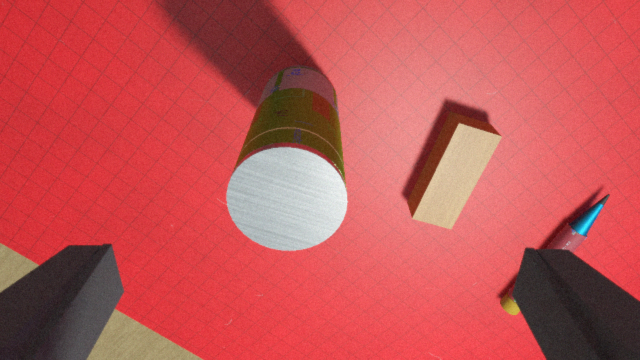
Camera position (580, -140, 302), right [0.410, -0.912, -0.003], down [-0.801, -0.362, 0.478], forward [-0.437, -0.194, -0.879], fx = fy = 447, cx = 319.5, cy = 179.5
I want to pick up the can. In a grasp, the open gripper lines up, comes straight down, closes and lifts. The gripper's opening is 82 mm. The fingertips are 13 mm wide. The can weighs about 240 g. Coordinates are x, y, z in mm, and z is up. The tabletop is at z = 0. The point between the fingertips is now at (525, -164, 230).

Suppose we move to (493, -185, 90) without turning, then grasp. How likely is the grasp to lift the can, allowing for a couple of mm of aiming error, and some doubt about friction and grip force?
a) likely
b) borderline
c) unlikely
c
